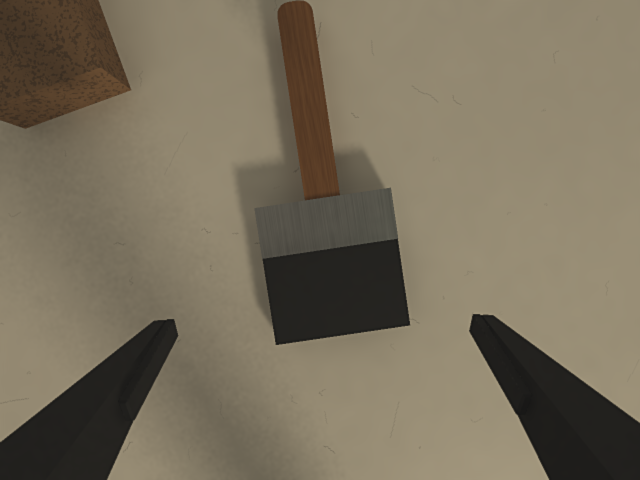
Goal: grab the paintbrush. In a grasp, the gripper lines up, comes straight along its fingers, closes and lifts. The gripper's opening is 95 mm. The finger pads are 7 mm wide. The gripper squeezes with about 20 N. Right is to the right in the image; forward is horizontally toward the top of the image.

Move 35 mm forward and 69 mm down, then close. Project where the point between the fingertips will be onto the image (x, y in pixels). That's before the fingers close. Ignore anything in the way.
(322, 222)

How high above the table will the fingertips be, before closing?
8 mm

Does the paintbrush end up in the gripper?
Yes

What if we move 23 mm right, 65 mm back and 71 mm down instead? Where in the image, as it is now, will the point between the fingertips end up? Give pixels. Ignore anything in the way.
(366, 410)

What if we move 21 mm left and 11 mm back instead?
(259, 357)

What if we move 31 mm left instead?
(227, 324)

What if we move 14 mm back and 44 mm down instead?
(322, 328)
